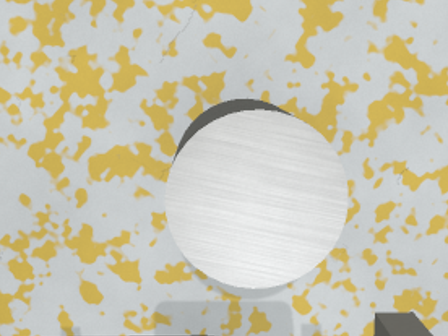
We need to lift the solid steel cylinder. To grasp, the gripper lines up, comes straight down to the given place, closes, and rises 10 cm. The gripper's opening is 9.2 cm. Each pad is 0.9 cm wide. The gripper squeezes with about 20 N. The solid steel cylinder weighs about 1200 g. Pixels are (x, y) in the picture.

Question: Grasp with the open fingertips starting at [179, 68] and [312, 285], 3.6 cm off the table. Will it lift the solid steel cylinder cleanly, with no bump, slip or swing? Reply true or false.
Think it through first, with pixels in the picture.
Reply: Way in: clear.
The fingers overlap it by 2.1 cm from their tips.
Width at the pads: 5.7 cm
Once gripped, the pads press on it head-on.
Weight: about 1200 g
Center of mass: [249, 182], 0.1 cm horizontally from the middle of where it's gripped
The pads can hold that.
Answer: true
